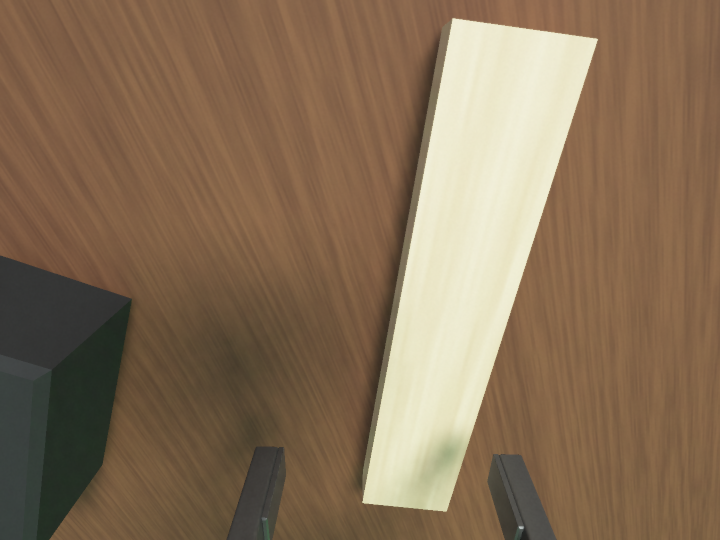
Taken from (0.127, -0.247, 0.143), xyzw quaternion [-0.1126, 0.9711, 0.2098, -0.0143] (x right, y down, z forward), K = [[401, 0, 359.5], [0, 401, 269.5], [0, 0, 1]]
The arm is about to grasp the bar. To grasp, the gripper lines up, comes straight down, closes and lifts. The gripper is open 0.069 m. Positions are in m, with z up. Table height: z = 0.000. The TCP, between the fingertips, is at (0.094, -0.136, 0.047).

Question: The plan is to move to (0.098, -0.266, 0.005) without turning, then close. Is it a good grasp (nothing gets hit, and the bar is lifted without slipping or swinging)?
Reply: Yes.

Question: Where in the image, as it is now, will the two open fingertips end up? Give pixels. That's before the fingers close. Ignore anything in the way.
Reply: (362, 42) and (592, 47)

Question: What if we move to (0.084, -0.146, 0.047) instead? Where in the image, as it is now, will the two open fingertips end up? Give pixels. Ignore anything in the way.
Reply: (318, 444) and (527, 451)

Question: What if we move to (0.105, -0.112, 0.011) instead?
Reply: (268, 425) and (424, 430)
